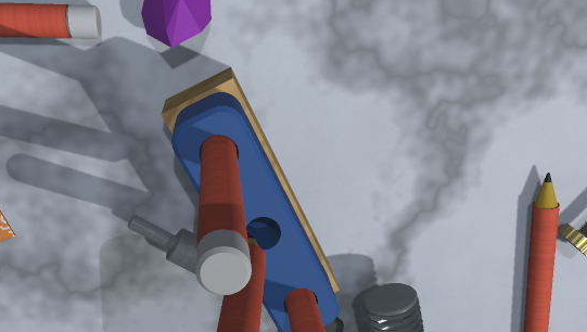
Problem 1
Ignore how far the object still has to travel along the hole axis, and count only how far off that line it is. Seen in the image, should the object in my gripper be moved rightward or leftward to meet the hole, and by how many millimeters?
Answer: Rightward, 4.3 mm
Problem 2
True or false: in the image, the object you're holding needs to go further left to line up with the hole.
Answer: False
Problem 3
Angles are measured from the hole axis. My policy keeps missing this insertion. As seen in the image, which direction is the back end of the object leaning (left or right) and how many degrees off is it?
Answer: Left, 8 degrees
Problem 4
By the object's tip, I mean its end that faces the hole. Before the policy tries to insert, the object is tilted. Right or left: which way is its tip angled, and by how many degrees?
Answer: Right, 8 degrees
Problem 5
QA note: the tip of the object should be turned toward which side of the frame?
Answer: Left
